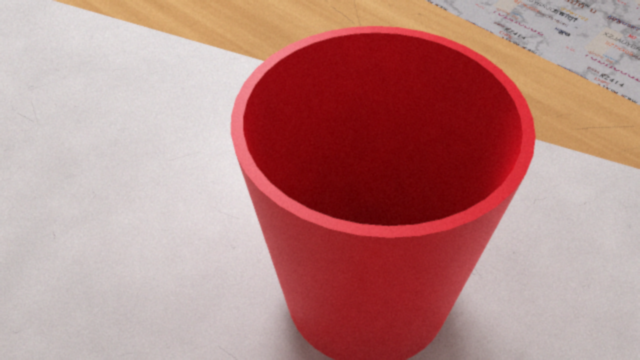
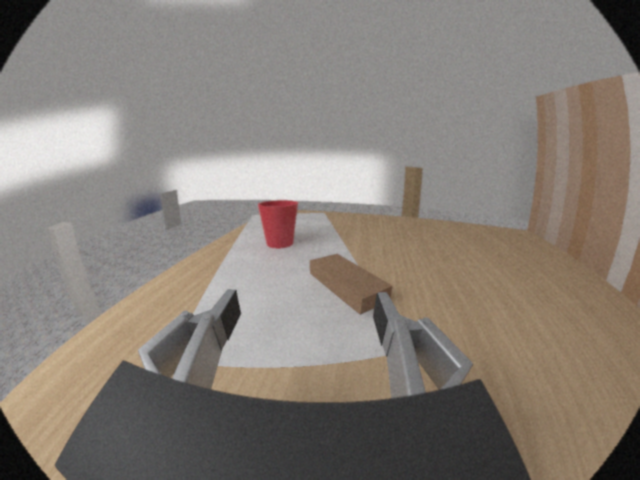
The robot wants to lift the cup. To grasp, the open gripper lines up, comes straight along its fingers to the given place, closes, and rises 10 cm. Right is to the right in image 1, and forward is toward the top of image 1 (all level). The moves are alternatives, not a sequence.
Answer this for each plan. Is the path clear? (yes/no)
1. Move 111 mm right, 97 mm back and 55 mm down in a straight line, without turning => no
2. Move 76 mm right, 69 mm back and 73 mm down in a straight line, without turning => no
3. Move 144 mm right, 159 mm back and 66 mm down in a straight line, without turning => no
